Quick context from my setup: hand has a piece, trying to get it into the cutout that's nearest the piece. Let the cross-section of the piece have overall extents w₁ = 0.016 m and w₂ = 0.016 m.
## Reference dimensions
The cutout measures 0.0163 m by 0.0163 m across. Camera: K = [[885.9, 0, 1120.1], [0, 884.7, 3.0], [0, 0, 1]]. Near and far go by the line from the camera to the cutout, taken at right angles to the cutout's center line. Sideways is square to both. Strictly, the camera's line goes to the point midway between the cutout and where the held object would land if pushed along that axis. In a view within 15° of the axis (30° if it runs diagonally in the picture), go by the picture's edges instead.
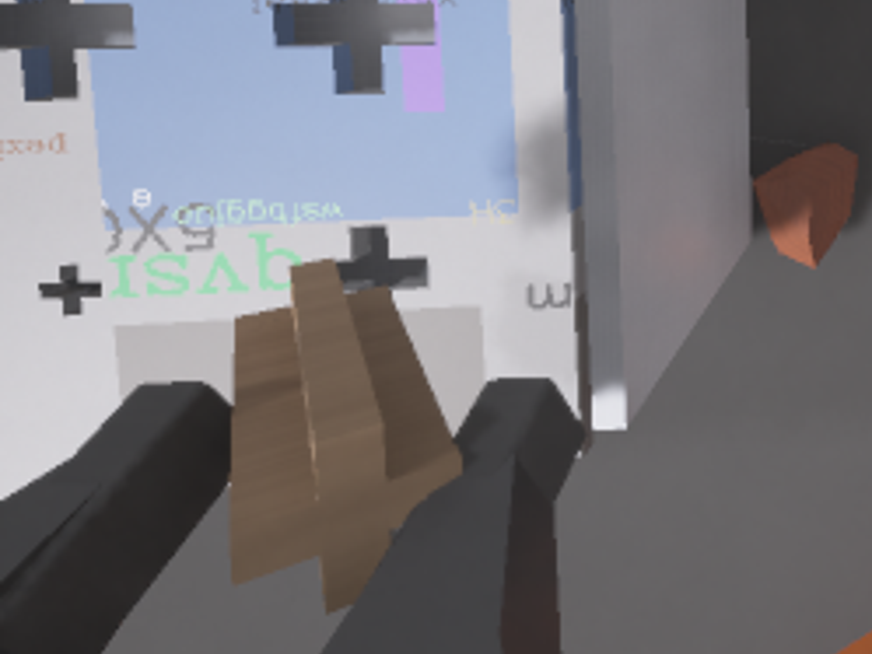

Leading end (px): [315, 316]
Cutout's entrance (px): [371, 275]
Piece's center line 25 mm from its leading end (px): [326, 375]
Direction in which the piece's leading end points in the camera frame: [-0.70, -0.04, 0.71]
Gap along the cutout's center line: 21 mm
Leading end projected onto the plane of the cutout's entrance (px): [405, 261]
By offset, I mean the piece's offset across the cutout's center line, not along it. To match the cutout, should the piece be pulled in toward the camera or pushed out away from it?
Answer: Pushed out
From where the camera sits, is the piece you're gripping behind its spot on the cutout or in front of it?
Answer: In front
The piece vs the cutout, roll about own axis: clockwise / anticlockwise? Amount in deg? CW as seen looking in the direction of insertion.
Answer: 0.3° anticlockwise
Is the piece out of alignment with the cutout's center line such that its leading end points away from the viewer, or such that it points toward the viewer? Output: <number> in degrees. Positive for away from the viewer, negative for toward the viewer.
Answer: +31.3
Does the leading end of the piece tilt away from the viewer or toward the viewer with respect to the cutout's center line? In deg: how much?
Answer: 31.3° away
